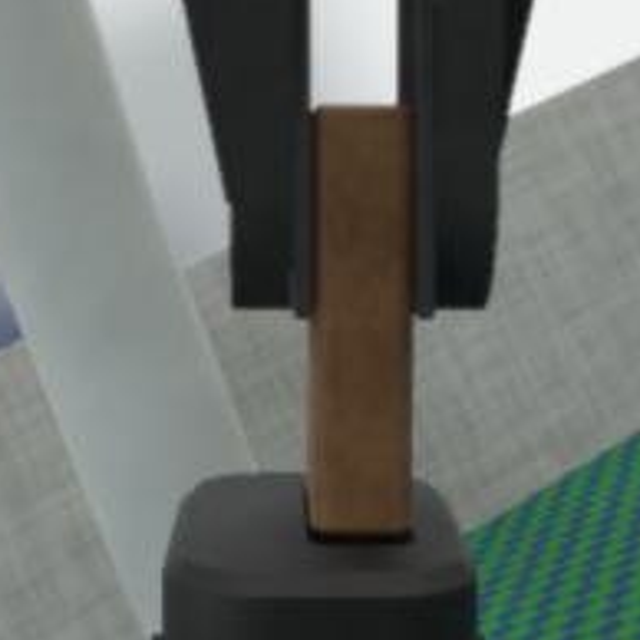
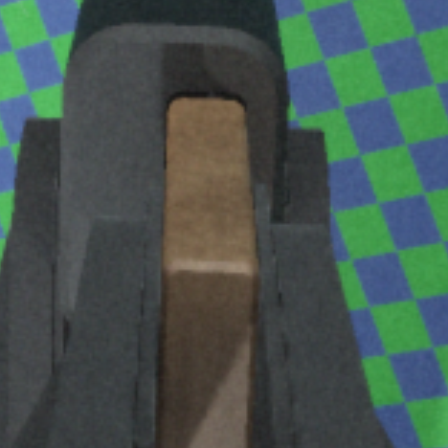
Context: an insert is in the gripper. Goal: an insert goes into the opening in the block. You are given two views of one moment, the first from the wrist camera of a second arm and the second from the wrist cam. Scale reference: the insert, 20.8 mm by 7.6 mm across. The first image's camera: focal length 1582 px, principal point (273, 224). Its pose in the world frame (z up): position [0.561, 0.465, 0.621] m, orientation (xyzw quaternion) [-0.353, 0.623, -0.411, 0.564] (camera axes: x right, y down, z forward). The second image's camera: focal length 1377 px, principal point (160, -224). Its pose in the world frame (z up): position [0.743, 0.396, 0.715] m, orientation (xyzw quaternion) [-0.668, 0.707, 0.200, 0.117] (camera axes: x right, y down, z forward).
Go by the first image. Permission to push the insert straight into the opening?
Yes. It's lined up and straight, so slide it straight in.
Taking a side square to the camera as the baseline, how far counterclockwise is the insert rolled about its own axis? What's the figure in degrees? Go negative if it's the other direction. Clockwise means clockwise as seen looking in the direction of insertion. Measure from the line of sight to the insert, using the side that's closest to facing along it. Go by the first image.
+3
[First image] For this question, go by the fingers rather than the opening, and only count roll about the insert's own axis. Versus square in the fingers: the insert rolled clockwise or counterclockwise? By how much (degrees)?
0°
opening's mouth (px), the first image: (355, 512)
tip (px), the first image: (355, 504)
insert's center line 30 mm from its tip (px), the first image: (356, 129)
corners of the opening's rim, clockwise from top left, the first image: (302, 484), (395, 484), (418, 545), (307, 545)
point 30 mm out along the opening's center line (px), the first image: (356, 137)
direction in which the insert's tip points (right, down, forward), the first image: [0.00, 1.00, 0.05]
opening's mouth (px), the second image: (203, 191)
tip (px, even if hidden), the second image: (203, 194)
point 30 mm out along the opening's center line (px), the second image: (205, 369)
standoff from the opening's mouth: 0.6 mm
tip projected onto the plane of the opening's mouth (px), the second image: (203, 191)
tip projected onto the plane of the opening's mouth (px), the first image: (355, 512)
